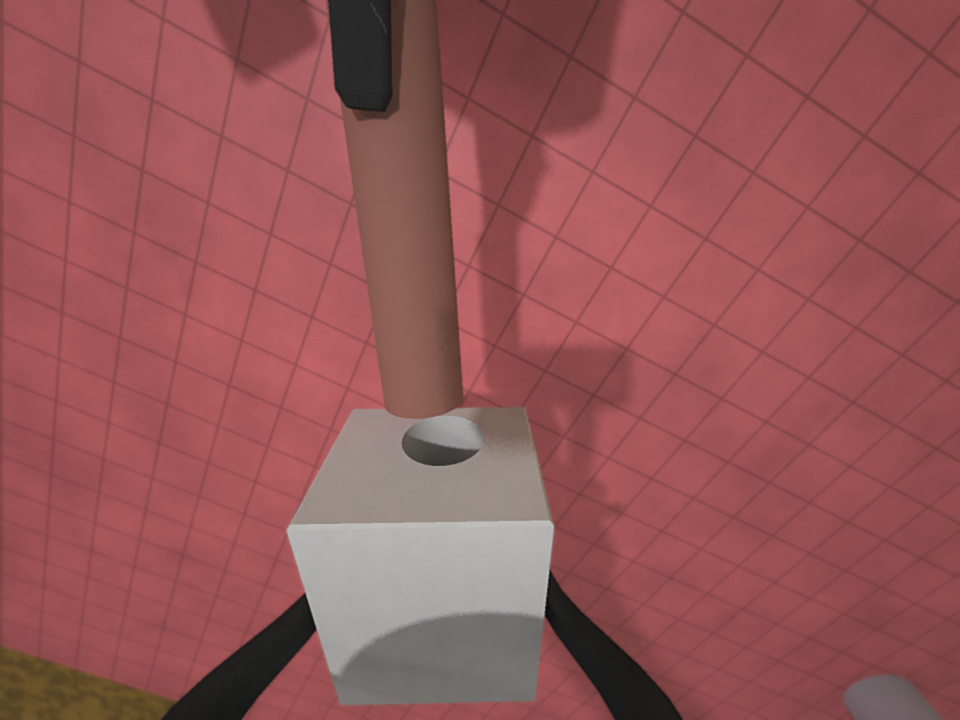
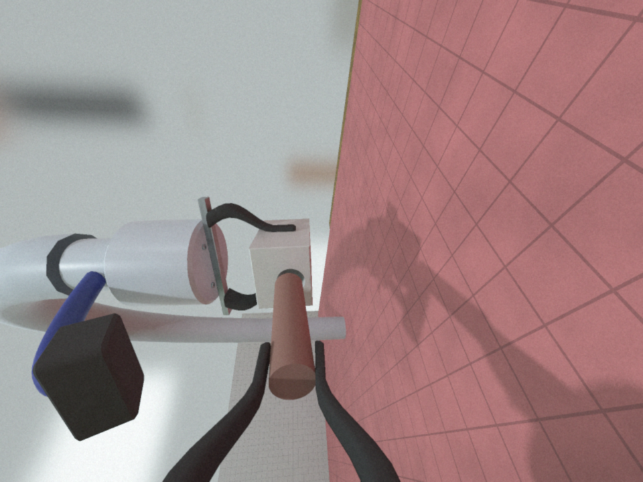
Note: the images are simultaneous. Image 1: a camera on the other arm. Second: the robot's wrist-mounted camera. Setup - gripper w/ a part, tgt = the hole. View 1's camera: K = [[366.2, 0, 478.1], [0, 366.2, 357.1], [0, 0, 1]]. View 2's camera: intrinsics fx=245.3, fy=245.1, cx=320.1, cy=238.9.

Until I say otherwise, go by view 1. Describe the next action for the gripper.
Tilt the part's tail end 6 degrees toward the camera, pivoting on its tip. Move the part 3.8 mm right. Then slide it straight in.
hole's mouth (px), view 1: x=443, y=438
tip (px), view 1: x=424, y=399
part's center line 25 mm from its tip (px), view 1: x=413, y=293
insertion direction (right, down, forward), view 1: [0.01, 0.91, 0.41]
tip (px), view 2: x=288, y=285
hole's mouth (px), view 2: x=290, y=281
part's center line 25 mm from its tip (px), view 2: x=289, y=307
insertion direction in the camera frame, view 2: [-0.05, -0.37, 0.93]
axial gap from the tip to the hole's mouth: 11.4 mm
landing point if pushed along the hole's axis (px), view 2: x=289, y=276
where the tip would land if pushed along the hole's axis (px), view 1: x=427, y=439
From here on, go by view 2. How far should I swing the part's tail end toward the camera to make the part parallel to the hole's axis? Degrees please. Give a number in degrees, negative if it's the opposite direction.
-3
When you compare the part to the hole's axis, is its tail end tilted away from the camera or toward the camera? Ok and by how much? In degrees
3 degrees toward
